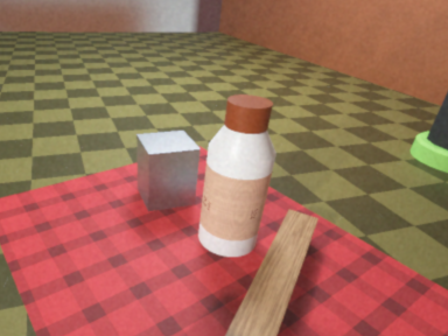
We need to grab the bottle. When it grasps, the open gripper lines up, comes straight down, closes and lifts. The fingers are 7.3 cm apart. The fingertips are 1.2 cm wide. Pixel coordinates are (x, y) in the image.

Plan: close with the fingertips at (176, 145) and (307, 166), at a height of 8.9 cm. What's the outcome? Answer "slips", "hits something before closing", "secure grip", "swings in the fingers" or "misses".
misses
